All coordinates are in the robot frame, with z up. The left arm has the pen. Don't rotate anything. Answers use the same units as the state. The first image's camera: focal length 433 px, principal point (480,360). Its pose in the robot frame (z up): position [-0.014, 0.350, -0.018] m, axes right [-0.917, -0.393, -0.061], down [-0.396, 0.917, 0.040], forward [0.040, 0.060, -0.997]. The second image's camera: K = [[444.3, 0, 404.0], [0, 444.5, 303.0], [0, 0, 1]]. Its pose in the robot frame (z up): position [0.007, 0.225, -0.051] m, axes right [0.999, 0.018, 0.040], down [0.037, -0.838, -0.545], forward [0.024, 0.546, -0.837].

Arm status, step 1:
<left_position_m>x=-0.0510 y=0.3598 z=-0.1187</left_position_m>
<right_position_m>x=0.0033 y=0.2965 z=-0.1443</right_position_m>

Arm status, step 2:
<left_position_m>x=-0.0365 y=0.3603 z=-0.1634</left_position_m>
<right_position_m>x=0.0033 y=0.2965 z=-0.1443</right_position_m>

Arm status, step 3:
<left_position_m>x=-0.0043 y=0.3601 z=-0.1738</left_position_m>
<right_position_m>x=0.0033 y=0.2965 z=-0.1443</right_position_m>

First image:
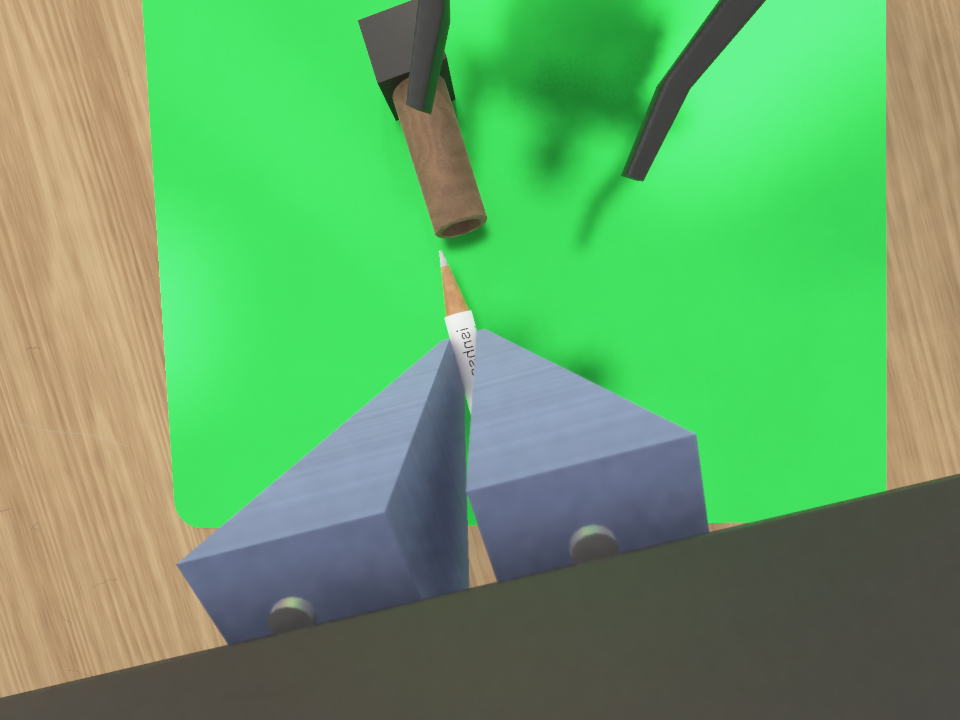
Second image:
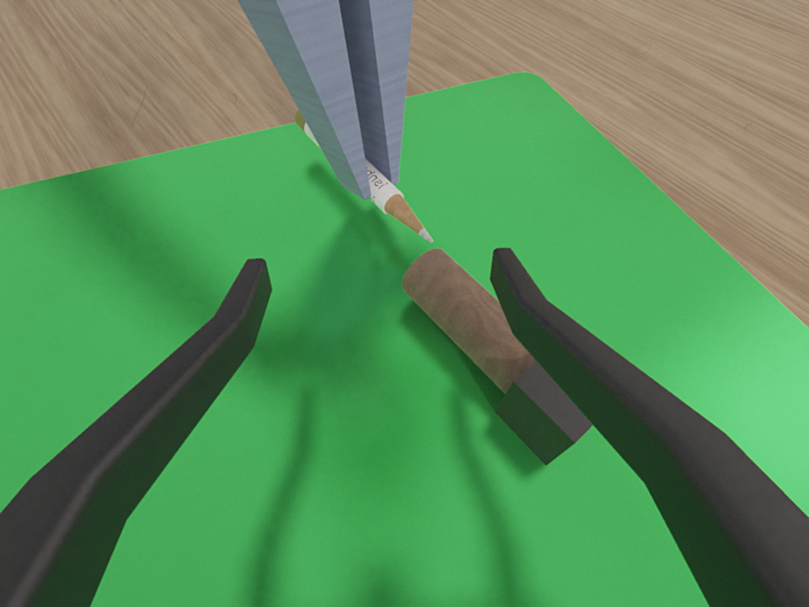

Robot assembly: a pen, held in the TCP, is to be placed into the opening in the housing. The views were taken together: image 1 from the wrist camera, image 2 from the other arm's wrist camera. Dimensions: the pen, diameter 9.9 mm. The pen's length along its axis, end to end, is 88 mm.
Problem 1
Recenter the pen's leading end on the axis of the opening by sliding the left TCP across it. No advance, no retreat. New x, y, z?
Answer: x=-0.0114 y=0.3540 z=-0.1764
